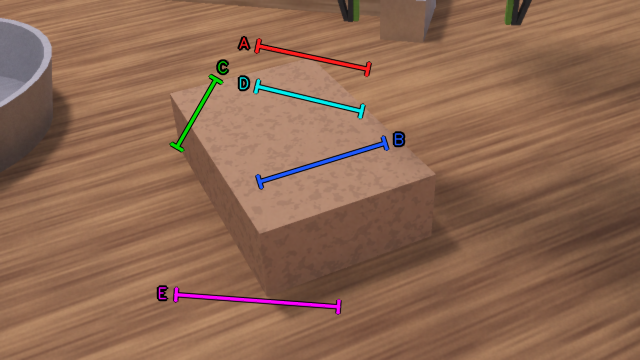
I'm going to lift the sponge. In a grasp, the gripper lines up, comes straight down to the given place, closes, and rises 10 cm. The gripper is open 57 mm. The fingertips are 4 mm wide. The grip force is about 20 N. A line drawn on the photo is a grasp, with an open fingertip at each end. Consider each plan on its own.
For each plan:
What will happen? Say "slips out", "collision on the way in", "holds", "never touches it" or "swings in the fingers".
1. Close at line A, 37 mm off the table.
never touches it
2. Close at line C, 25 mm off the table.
slips out
